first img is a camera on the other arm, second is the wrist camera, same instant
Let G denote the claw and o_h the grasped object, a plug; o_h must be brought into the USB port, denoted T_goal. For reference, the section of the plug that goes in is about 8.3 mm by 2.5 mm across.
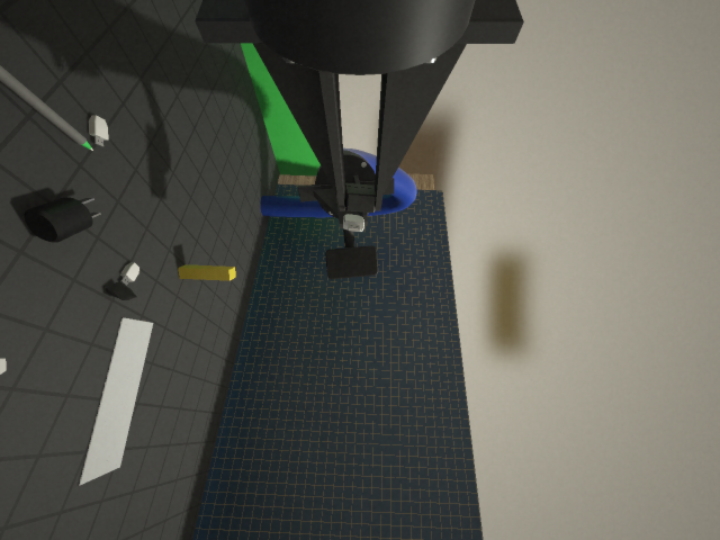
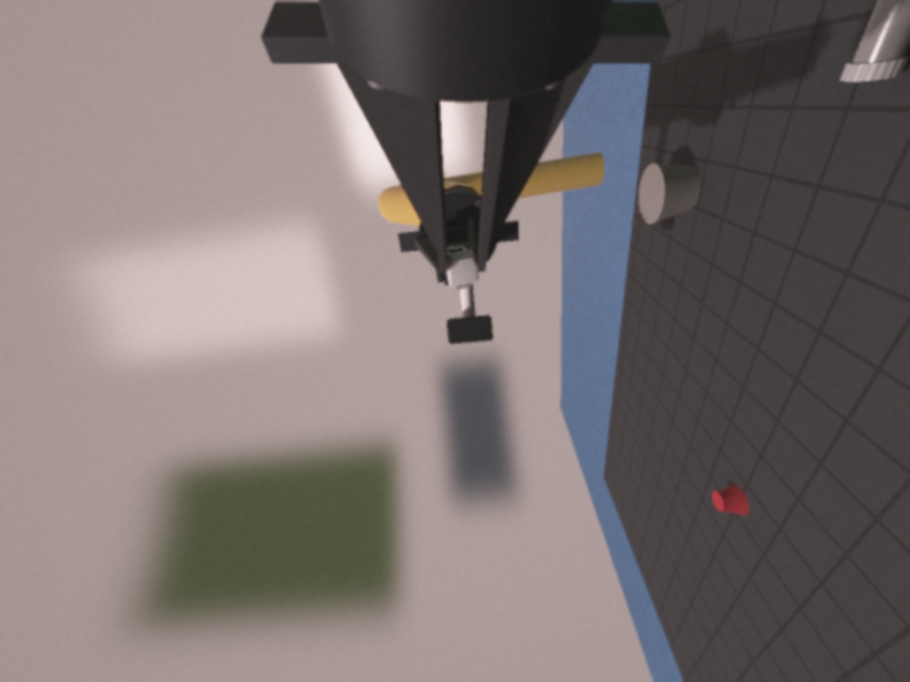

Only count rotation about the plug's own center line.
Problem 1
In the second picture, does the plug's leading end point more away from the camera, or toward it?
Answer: Away

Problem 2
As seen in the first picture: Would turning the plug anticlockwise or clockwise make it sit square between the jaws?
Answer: Anticlockwise
